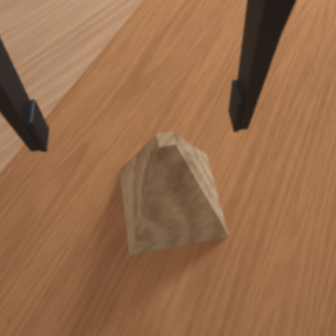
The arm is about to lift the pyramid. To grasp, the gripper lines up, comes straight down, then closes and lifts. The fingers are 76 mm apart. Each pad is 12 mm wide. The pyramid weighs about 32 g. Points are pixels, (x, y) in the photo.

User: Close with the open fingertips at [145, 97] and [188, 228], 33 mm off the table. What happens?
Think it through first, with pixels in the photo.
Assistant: Way in: clear.
The fingers overlap it by 22 mm from their tips.
Width at the pads: 24 mm
Once gripped, the pads press on it about 20° from head-on.
Weight: about 32 g
Center of mass: [169, 186], 1 mm horizontally from the middle of where it's gripped
The pads can hold that.
Answer: It's held firmly, and lifts cleanly.
